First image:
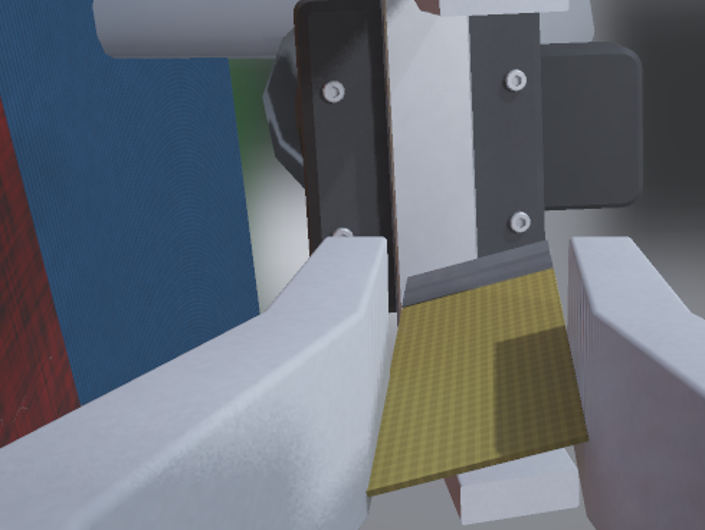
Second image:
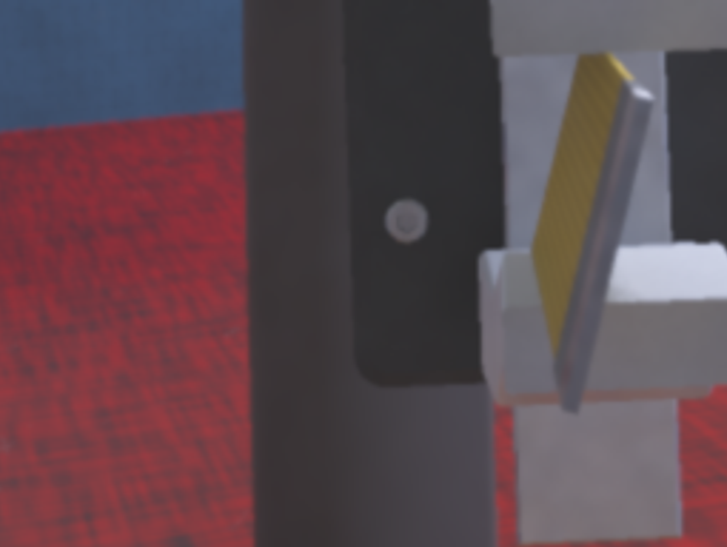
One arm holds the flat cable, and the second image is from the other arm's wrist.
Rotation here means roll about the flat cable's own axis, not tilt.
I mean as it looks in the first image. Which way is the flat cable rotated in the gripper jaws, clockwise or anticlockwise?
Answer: Anticlockwise
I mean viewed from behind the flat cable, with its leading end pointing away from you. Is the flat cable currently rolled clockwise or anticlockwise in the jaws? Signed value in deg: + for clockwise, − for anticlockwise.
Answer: -16
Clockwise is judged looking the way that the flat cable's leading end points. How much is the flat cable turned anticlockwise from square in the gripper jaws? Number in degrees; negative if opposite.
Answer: 16
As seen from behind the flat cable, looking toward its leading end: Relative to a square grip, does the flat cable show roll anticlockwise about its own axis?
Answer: Yes
